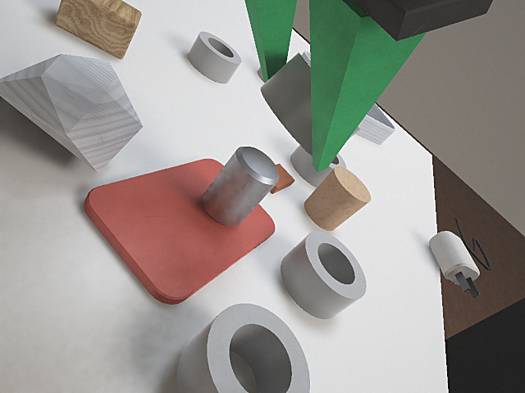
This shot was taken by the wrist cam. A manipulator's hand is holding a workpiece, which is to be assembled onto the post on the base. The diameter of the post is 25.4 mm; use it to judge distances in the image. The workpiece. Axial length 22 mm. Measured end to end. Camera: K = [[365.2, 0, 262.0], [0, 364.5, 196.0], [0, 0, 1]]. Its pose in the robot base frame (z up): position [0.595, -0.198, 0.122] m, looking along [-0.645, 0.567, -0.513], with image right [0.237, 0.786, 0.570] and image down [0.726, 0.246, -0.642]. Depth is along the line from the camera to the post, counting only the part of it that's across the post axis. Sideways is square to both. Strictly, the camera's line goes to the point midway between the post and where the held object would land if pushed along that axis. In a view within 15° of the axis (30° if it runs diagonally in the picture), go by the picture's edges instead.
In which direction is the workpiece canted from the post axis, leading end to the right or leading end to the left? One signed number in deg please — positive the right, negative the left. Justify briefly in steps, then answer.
Leading end at [291, 124]
10 mm back along its center line: [308, 109]
If it were straight, that would be at [305, 107]
The difference has a component of 4.1 px to the right
At about 2.28 px/mm, that's 4.1 / 2.28 = 1.8 mm
Its rear end leans asin(1.8 / 10) = 10° that way, so its leading end points to the left
Answer: -10
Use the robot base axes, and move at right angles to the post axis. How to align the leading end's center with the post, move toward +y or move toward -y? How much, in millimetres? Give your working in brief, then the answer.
Move to the right ≈ 0.1 mm, along [0.60, 0.80, 0.00]
Move away from the viewer ≈ -1.1 mm, along [-0.80, 0.60, 0.00]
y: 0.1 × 0.8 + -1.1 × 0.6 = -0.6 mm
Answer: 0.6 mm -y
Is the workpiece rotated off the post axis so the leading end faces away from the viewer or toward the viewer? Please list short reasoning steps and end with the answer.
Leading end at [291, 124]
10 mm back along its center line: [308, 109]
If it were straight, that would be at [305, 107]
The difference has a component of 1.3 px away from the viewer
At about 0.66 px/mm, that's 1.3 / 0.66 = 2.0 mm
Its rear end leans asin(2.0 / 10) = 12° that way, so its leading end points toward the viewer
Answer: Toward
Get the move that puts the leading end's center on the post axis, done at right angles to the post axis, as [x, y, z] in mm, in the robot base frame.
[0.9, -0.6, 0.0]
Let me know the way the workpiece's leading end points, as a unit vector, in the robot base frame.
[0.05, -0.26, -0.96]
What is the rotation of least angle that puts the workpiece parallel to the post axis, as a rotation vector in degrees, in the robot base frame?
[15, 3, 0]
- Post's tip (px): [260, 162]
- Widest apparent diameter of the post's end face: 44 px
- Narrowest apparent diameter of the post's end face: 20 px
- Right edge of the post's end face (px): [277, 176]
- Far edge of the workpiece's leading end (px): [294, 118]
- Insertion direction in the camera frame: [-0.57, 0.64, 0.51]
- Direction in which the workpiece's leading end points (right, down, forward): [-0.74, 0.59, 0.31]
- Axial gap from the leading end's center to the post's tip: 24.0 mm
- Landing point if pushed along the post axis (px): [261, 161]
